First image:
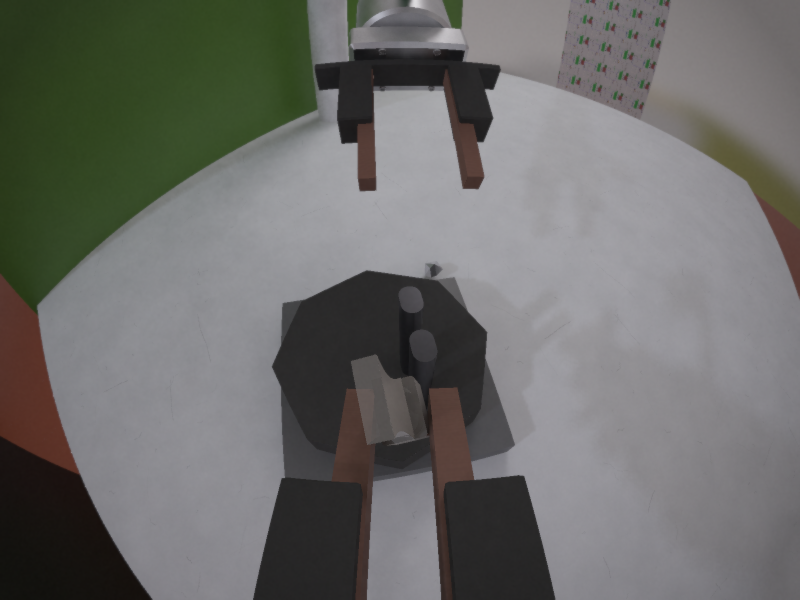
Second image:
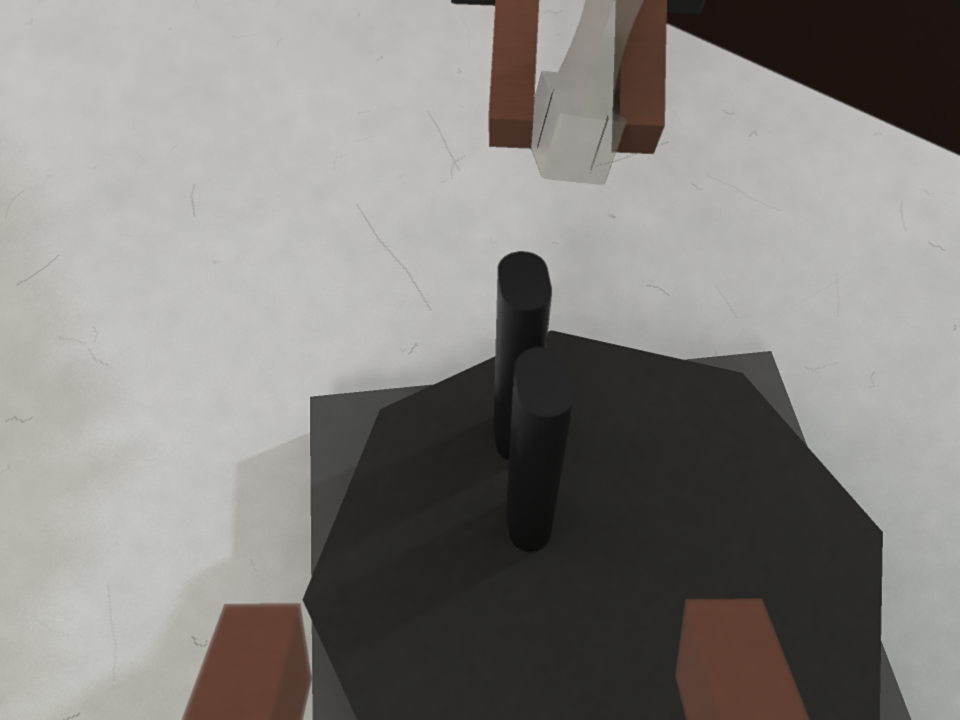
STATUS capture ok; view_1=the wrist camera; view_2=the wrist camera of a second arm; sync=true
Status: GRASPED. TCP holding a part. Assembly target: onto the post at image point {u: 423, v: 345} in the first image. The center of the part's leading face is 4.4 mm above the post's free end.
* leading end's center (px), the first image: x=406, y=414
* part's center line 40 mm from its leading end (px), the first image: x=376, y=401
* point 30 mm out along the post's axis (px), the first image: x=427, y=298
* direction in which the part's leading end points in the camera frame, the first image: [0.20, 0.40, 0.89]
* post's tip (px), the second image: x=524, y=279
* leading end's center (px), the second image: x=563, y=158
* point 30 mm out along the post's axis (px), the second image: x=531, y=166
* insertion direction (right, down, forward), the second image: [-0.01, 0.57, 0.82]
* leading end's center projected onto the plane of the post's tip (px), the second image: x=562, y=174
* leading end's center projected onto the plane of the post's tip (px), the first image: x=406, y=418
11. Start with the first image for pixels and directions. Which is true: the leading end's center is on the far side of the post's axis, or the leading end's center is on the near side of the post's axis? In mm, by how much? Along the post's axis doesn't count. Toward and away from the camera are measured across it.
near side, 31.4 mm
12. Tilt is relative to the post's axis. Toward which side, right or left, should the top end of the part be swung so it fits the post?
right
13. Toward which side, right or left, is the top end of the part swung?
left
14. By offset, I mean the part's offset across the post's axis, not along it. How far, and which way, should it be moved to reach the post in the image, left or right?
4.4 mm right
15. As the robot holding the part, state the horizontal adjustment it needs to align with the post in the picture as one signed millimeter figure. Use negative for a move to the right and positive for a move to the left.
-4.4 mm
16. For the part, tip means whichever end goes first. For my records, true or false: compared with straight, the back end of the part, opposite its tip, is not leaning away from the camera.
True
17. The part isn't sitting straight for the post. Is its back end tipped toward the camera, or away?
Toward
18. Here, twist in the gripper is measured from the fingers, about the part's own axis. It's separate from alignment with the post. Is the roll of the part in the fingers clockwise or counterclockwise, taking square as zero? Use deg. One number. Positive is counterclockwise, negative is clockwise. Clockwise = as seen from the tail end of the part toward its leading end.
12.4
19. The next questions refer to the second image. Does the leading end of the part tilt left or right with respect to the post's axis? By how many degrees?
left, 10.2°
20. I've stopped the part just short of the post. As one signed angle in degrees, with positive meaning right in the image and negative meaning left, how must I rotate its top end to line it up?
-10.2°
